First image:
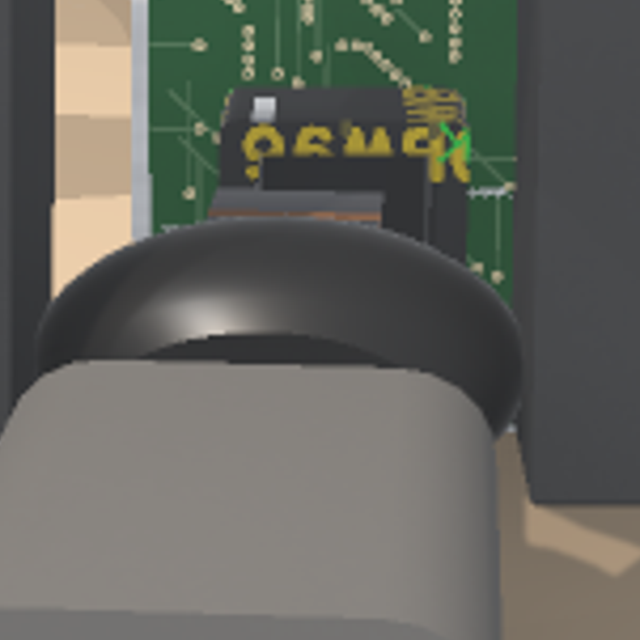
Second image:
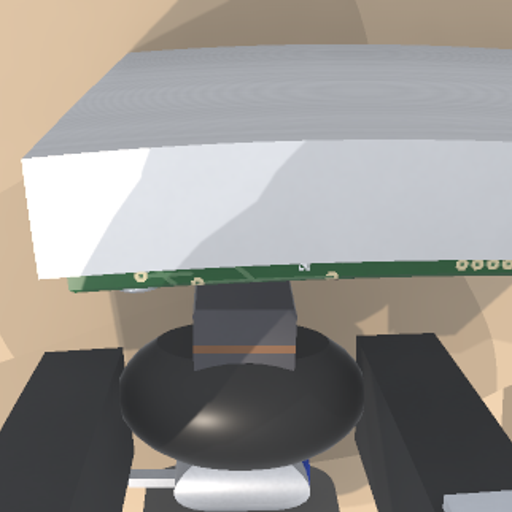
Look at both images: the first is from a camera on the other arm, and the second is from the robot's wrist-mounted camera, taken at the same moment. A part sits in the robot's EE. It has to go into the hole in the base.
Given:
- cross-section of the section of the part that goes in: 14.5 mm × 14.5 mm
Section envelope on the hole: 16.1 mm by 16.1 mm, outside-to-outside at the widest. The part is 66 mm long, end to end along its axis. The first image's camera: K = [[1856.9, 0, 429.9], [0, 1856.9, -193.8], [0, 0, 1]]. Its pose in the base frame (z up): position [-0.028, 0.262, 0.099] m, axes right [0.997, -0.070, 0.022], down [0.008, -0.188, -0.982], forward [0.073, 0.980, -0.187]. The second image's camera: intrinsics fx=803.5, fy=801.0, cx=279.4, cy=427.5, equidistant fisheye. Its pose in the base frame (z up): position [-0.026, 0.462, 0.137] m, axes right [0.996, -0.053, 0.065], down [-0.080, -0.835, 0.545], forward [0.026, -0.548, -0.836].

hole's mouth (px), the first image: x=342, y=238
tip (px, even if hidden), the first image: x=299, y=265
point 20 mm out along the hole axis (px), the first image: x=340, y=338
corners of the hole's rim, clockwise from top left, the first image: x=257, y=156, x=430, y=158, x=426, y=318, x=256, y=318
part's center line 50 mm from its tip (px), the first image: x=229, y=611
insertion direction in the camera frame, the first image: [-0.04, -0.19, 0.98]
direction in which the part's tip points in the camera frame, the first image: [0.02, -0.19, 0.98]
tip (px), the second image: x=243, y=290
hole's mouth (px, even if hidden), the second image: x=266, y=216
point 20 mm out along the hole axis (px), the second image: x=270, y=340
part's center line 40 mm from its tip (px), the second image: x=241, y=506
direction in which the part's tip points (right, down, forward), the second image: [0.04, -0.84, -0.54]
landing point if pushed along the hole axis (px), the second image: x=241, y=222
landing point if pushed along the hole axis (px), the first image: x=303, y=217
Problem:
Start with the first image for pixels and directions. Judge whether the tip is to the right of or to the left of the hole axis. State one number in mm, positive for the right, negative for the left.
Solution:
-3.8
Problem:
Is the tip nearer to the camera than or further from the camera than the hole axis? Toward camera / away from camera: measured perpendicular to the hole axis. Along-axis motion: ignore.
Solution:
nearer
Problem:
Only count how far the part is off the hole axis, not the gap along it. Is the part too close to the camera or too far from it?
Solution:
Too close
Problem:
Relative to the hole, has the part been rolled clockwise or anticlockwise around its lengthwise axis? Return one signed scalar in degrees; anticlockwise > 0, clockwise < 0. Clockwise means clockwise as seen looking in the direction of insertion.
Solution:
0
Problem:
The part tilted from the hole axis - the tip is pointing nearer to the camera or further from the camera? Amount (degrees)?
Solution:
0°
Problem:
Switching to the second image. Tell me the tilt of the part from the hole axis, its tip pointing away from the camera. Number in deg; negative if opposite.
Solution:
0
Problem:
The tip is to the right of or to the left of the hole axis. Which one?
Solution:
left
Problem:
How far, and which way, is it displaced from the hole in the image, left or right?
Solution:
3.7 mm left
